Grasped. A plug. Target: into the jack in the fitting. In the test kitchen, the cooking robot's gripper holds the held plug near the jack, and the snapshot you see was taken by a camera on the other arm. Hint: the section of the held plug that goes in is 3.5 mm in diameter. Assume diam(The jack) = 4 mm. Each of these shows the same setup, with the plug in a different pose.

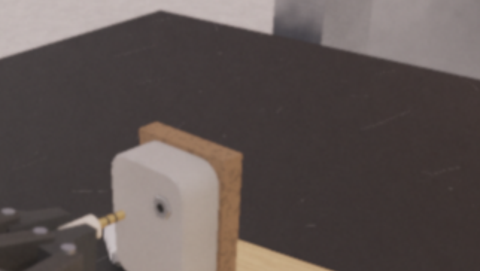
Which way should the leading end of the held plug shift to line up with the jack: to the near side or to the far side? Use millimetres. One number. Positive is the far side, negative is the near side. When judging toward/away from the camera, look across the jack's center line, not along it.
-0.9
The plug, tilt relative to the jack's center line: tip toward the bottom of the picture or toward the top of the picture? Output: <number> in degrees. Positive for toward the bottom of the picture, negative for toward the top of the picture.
0
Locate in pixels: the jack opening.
(160, 208)

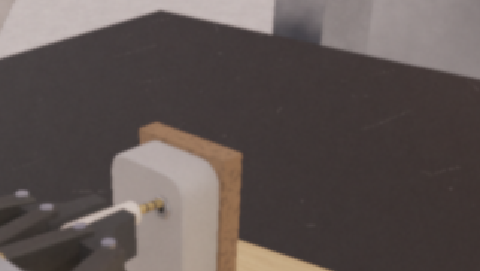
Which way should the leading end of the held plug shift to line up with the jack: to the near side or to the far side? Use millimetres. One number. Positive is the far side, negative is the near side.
+2.5
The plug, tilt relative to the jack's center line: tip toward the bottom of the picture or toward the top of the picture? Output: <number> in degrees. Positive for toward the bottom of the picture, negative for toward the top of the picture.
+2
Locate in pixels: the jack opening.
(160, 208)

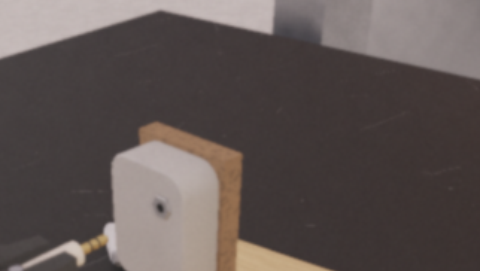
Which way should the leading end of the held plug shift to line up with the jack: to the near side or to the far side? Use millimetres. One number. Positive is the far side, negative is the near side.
-1.3
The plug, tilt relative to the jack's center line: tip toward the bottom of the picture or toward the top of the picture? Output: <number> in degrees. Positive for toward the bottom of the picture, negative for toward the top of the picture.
-2
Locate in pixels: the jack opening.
(160, 208)

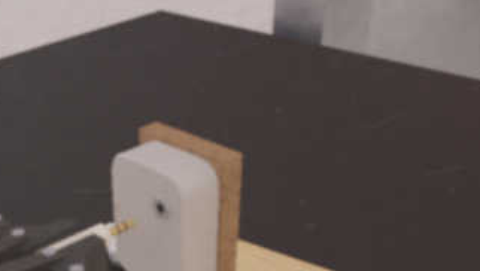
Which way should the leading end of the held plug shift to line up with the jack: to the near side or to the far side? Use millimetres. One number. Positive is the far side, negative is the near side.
-6.7
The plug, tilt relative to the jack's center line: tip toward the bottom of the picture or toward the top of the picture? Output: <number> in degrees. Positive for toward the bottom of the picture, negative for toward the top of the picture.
0
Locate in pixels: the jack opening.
(160, 208)
